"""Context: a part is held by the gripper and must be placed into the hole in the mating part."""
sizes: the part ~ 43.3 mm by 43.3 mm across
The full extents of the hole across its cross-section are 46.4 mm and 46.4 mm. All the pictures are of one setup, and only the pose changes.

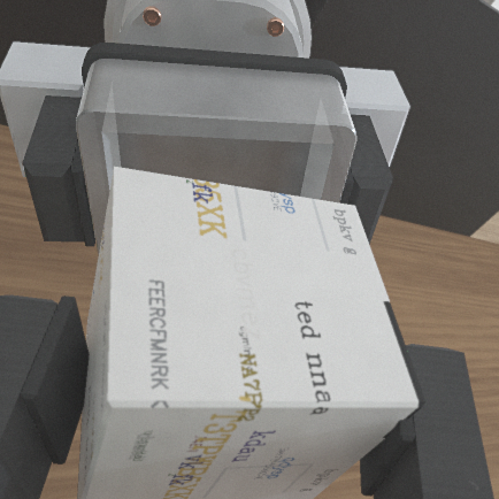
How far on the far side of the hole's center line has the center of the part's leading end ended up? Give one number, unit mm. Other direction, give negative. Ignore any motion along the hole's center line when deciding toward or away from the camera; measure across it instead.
-6.4
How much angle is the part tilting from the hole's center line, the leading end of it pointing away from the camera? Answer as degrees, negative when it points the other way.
-3
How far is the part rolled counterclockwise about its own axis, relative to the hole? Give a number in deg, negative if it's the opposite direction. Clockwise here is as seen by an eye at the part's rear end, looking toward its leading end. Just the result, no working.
-13
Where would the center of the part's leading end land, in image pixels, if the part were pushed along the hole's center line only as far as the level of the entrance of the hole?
[210, 202]
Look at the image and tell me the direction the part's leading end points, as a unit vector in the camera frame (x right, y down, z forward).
[-0.17, -0.78, 0.60]

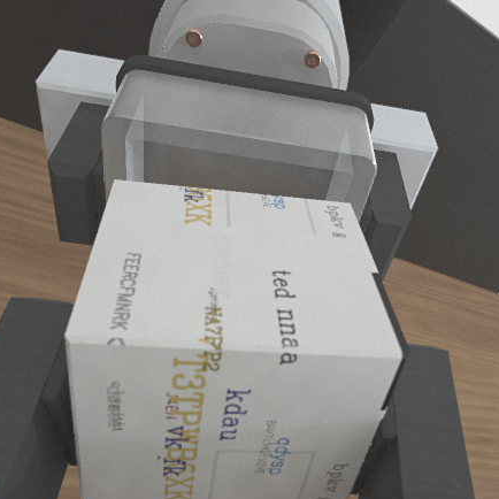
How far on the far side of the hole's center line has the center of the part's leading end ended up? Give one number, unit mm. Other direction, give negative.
-2.7
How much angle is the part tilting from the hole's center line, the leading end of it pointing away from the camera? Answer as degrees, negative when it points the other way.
9
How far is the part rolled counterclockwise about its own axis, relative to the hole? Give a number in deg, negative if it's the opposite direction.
0
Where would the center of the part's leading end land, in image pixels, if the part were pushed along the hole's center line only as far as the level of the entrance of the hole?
[230, 232]
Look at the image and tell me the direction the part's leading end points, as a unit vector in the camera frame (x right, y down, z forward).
[-0.10, -0.60, 0.79]

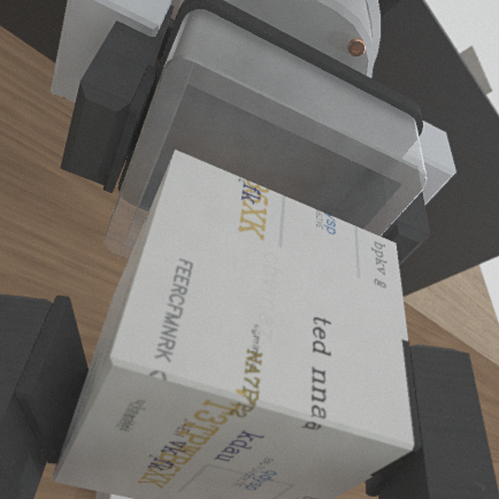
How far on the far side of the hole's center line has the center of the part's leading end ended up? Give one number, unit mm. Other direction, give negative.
0.7
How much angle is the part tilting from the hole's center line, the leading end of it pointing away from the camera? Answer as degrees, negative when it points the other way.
0
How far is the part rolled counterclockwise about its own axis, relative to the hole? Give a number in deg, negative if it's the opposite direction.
0
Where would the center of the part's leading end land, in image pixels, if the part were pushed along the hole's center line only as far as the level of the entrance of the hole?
[251, 218]
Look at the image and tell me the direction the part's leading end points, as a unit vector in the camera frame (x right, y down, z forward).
[0.05, -0.75, 0.66]

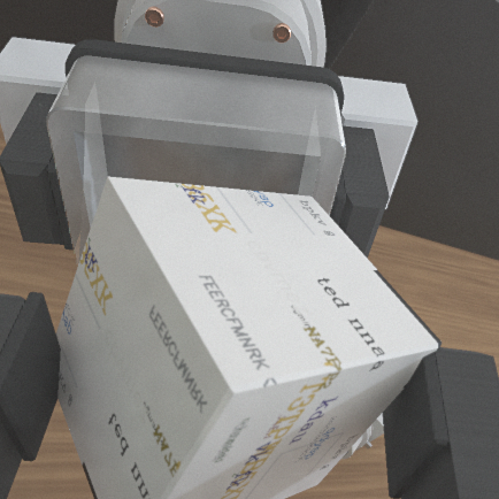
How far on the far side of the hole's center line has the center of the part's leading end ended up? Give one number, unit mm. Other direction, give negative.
-2.4
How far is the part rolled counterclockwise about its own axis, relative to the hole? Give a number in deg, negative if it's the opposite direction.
-22
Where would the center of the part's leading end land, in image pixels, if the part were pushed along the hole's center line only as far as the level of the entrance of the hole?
[189, 223]
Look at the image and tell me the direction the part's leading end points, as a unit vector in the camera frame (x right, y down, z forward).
[-0.51, -0.68, 0.53]

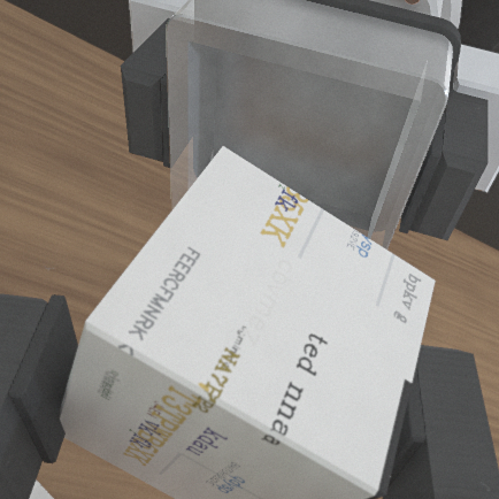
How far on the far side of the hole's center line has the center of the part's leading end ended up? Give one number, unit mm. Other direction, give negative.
6.2
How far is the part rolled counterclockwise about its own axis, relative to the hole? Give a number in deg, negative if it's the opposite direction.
-18
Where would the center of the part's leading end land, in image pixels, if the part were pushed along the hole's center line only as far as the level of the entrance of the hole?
[309, 199]
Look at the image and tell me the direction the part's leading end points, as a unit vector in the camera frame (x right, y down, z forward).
[0.34, -0.68, 0.65]

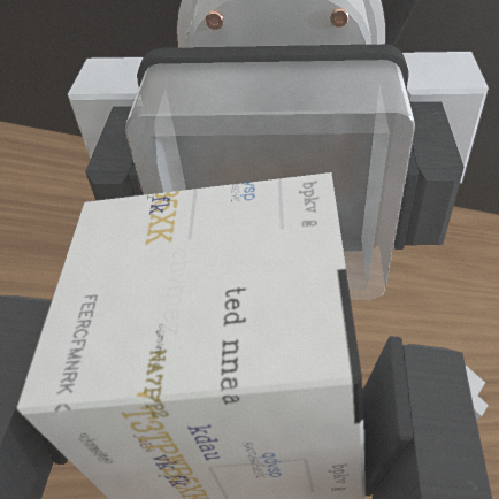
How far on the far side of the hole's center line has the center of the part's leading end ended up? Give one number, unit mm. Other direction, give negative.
-1.3
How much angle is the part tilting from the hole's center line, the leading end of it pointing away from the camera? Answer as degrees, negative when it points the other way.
0
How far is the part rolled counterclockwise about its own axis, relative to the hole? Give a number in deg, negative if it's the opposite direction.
6
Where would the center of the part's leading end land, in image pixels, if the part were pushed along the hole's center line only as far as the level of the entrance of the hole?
[236, 215]
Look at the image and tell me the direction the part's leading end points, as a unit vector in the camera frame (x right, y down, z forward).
[-0.03, -0.74, 0.67]

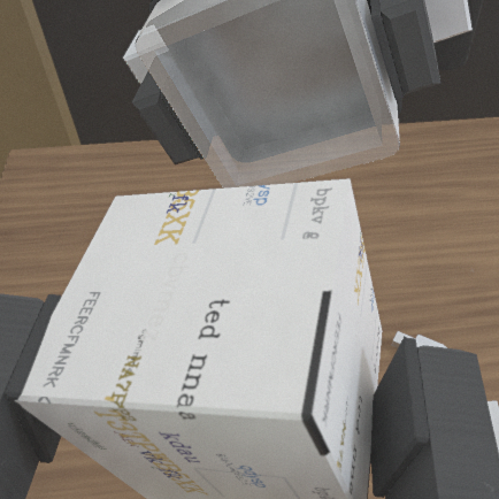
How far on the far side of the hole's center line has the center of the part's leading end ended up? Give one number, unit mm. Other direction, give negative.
1.2
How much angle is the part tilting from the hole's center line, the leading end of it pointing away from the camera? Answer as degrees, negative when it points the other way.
-3
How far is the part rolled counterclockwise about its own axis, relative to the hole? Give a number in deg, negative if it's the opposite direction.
-9
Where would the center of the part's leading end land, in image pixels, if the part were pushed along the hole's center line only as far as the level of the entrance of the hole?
[287, 107]
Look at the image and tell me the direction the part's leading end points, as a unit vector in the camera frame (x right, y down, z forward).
[0.18, -0.78, 0.60]
